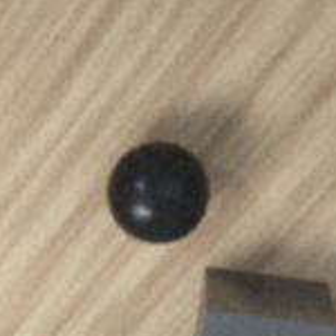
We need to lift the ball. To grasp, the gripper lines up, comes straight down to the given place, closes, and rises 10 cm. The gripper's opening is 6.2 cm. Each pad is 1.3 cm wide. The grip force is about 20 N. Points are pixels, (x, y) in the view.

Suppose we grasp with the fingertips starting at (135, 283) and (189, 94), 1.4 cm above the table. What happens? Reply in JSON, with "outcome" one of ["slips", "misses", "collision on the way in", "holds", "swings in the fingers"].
{"outcome": "holds"}
